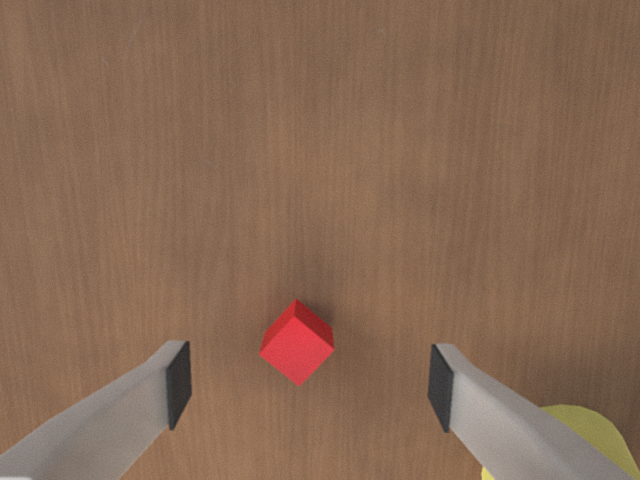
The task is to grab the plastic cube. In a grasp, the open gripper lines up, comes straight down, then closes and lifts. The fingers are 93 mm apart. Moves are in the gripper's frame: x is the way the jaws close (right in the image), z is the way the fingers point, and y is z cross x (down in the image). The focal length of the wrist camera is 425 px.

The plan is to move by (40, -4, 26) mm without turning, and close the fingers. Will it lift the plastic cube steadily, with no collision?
No.

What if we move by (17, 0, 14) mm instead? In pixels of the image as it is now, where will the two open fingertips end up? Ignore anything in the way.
(241, 352) and (459, 354)

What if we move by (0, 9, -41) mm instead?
(153, 463) and (462, 465)

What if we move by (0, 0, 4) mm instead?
(194, 363) and (427, 365)

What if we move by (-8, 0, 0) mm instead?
(170, 367) and (409, 370)

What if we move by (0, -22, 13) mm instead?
(198, 303) and (424, 306)
